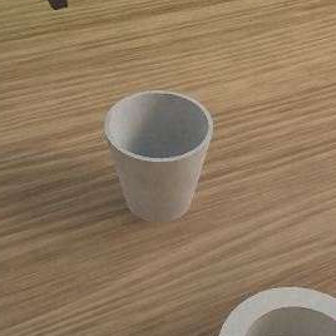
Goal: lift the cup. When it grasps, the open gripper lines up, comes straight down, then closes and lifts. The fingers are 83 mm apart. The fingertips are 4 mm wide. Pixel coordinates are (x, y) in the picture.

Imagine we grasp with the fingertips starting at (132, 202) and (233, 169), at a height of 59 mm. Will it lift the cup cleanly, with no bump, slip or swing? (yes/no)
no
